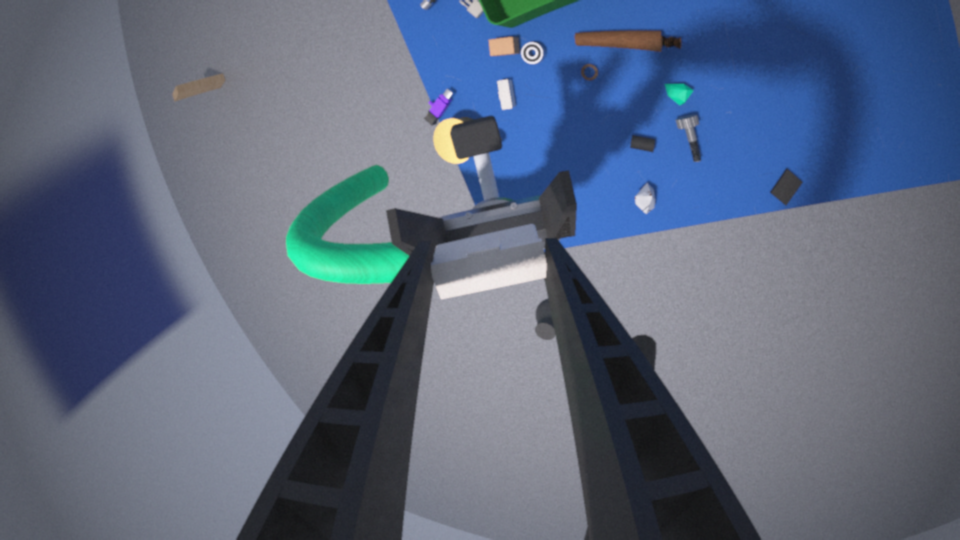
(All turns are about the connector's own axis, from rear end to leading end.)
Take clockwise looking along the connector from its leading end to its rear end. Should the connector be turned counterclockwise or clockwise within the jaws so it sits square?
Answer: counterclockwise
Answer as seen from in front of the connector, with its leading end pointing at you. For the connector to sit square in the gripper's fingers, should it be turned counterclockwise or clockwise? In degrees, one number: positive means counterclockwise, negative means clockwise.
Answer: +13
